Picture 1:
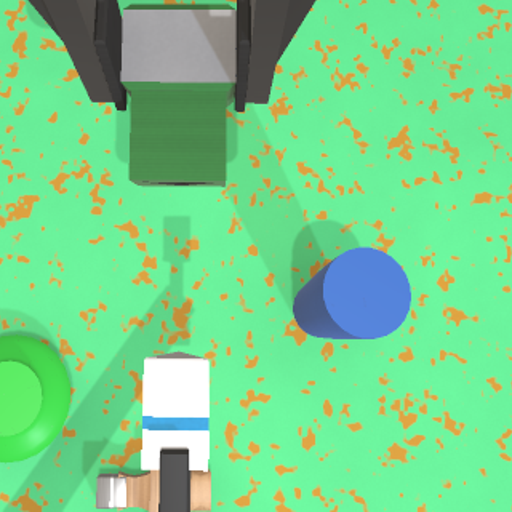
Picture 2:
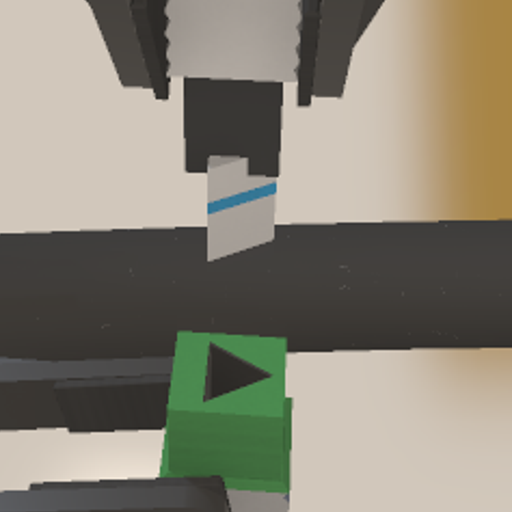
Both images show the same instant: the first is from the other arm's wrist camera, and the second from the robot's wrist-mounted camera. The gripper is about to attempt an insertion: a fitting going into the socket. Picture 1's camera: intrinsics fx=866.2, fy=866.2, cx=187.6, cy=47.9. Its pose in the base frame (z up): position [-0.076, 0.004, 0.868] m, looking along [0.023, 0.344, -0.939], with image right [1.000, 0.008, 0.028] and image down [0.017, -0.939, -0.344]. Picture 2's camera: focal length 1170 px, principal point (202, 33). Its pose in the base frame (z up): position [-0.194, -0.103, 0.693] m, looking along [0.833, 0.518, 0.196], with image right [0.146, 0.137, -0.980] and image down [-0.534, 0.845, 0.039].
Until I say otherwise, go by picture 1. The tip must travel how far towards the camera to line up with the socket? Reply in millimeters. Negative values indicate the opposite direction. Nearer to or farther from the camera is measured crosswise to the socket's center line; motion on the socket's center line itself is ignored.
0
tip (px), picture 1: (177, 355)
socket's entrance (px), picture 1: (179, 183)
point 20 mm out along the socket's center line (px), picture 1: (177, 309)
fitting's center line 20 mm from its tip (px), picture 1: (175, 492)
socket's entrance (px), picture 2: (228, 372)
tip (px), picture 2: (231, 238)
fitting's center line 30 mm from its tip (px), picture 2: (234, 57)
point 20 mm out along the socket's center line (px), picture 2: (230, 275)
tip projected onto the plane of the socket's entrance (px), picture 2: (228, 372)
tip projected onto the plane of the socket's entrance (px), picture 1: (179, 183)
